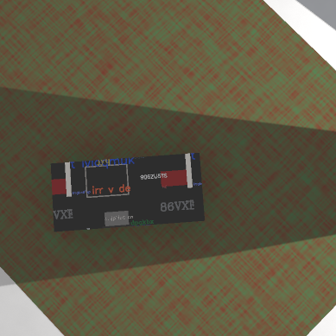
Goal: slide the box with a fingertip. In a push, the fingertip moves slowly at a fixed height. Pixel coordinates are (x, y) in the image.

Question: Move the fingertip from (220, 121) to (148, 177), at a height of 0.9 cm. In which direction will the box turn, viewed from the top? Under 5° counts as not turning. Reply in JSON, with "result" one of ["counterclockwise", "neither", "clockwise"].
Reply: {"result": "clockwise"}
